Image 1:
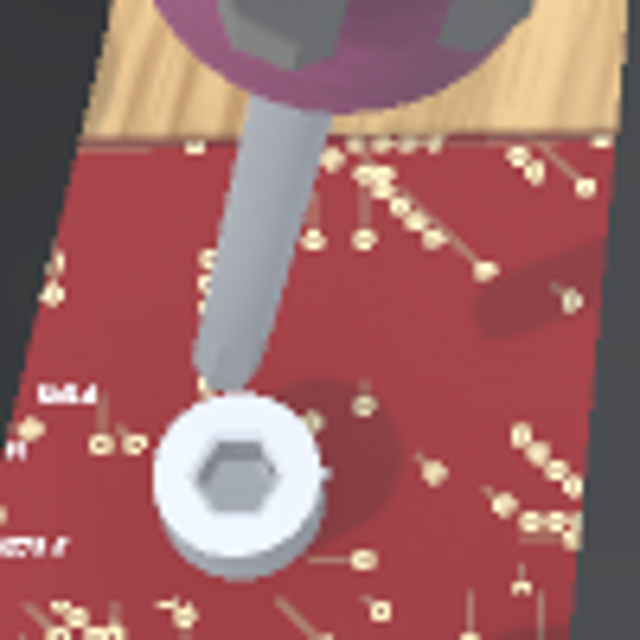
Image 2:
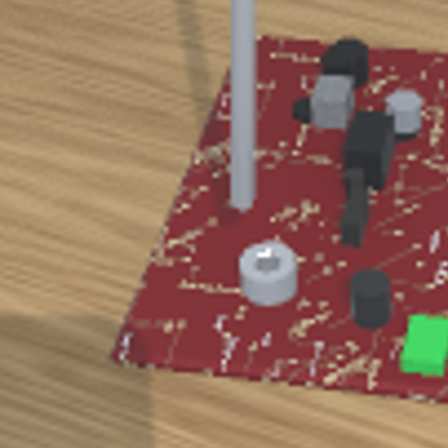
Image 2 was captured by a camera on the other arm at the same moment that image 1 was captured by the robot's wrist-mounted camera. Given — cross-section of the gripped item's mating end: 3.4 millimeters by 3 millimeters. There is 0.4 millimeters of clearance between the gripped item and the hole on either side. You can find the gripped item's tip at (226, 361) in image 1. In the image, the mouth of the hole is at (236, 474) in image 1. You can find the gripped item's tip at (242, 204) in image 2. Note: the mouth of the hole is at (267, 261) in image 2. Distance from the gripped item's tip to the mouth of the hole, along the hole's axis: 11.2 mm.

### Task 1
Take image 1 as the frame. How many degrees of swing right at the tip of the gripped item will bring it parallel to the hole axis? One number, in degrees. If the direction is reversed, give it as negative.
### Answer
+6
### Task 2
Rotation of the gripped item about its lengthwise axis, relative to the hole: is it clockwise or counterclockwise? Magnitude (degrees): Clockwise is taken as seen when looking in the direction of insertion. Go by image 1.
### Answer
0°
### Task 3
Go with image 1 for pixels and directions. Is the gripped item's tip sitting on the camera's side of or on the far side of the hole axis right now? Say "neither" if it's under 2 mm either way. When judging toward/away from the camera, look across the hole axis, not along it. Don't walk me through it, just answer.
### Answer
Far side
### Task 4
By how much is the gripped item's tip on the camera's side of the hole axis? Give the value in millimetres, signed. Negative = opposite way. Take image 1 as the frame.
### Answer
-3
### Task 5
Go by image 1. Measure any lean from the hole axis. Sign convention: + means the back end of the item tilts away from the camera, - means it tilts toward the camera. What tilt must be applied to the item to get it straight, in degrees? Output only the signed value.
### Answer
+5
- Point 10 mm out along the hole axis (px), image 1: (223, 423)
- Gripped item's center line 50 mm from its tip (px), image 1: (295, 91)
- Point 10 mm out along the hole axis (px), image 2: (262, 213)
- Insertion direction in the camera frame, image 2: [0.01, 0.71, 0.70]
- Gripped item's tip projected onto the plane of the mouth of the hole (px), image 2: (249, 258)
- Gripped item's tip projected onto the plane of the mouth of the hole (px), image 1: (241, 420)
